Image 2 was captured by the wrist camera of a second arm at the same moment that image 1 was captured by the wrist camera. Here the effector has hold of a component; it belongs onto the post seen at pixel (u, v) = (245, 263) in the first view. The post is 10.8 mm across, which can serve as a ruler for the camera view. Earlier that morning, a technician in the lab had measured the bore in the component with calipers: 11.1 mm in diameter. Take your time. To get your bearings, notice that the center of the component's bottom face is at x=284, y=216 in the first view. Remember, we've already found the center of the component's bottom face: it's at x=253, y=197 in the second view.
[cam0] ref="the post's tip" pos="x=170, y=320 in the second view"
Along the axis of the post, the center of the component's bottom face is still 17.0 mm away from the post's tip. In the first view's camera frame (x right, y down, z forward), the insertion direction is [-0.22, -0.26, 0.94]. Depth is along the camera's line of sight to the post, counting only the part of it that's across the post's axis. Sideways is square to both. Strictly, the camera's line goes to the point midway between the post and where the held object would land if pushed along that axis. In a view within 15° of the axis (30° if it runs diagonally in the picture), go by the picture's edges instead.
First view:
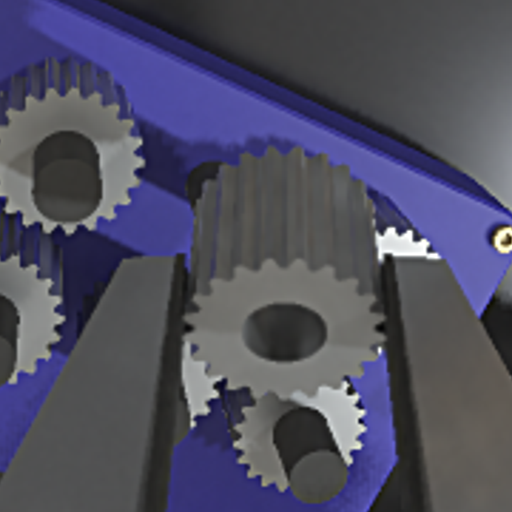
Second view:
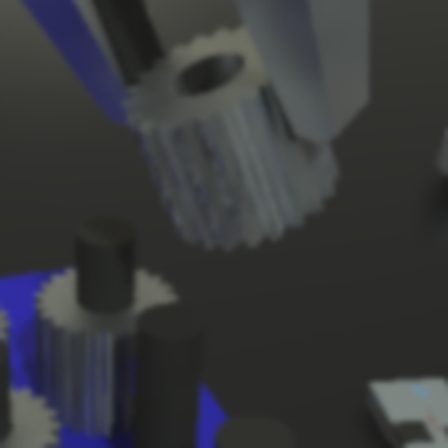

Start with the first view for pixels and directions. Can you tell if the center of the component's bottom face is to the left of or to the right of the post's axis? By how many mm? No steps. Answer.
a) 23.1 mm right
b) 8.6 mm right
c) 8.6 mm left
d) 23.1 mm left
b
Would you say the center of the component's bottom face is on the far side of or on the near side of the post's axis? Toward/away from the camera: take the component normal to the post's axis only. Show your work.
The first view: leading end at x=284, y=216, post at x=245, y=263
The second view: leading end at x=253, y=197, post at x=170, y=320
Let g be the gap along the axis, d the offset away from the first view's camera, and s the offset to the right in the first view
s ≈ 8.6 mm
In the first view it looks -3.9 mm out along the axis: 0.45 g + 0.89 d - 0.05 s = -3.9
In the second view it looks 19.6 mm out along the axis: 0.85 g - 0.5 d - 0.14 s = 19.6
Solving: g = 17.1 mm, d = -12.5 mm
=> near side
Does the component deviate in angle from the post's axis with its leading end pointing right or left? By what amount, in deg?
right, 18°
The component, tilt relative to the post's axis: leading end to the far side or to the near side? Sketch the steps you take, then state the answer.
Leading end at x=284, y=216
20 mm back along its center line: x=284, y=319
If it were straight, that would be at x=318, y=276
The difference has a component of 29.4 px to the far side
At about 6.88 px/mm, that's 29.4 / 6.88 = 4.3 mm
Its tail end leans asin(4.3 / 20) = 12° that way, so its leading end points to the near side
=> near side
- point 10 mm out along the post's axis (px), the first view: x=256, y=290
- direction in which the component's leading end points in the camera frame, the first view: [0.00, -0.56, 0.83]
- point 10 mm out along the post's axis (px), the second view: x=173, y=264
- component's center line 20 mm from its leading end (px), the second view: x=212, y=87
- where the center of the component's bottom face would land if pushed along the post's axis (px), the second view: x=245, y=292
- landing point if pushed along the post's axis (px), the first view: x=261, y=176
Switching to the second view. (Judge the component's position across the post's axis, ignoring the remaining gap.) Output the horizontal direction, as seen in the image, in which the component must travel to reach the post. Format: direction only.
left
